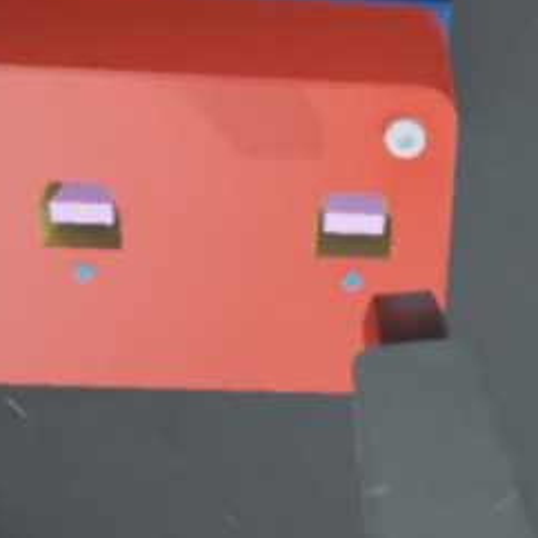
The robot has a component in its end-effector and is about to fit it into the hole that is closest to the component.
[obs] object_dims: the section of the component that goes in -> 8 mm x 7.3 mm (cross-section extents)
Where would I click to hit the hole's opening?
[353, 226]
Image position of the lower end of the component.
[403, 323]
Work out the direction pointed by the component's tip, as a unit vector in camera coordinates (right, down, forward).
[-0.16, -0.40, 0.90]
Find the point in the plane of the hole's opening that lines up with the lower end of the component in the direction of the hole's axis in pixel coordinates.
[402, 239]
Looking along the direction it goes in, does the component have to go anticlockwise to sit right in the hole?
No
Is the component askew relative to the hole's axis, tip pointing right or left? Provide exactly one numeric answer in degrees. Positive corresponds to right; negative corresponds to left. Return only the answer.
-6
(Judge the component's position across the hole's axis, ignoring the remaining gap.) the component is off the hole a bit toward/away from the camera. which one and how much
away, 1 mm
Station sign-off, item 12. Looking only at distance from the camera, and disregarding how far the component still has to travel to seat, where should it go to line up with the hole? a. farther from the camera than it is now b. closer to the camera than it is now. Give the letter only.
b
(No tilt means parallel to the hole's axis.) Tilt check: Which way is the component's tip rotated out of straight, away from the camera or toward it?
The tip is rotated 2° away from the camera.
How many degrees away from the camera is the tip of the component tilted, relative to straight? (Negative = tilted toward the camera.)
2°
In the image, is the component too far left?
No
